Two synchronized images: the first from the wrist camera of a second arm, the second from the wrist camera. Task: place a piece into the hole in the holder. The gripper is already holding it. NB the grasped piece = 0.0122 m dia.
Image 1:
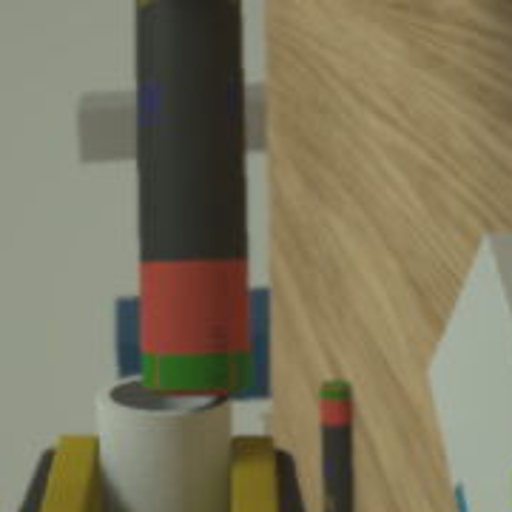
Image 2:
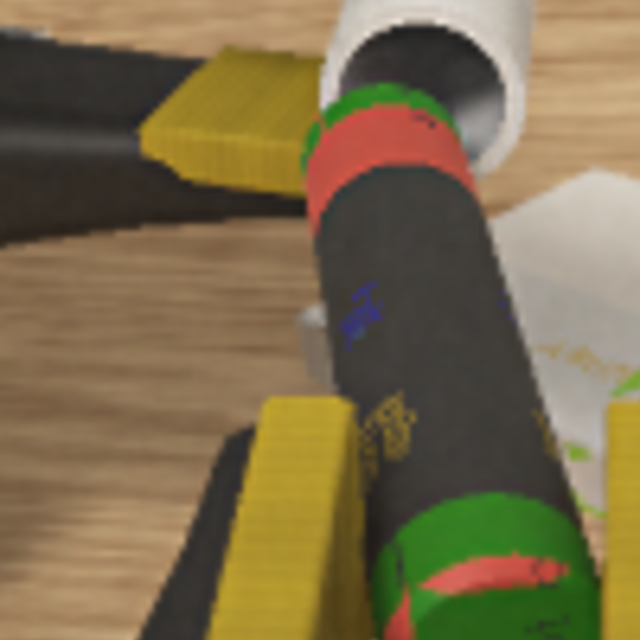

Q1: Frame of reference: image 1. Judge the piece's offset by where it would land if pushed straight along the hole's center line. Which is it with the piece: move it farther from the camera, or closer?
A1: Move it farther from the camera, 3 mm.
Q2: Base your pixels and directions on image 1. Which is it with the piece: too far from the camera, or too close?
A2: Too close to the camera, 3 mm.
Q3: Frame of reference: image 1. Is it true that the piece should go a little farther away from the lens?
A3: Yes
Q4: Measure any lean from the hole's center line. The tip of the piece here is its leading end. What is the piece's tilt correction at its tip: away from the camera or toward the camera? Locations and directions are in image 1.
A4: The tip needs 11° away from the camera.
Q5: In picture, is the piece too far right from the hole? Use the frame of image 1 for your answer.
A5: Yes
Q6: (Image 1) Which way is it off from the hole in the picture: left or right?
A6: Right
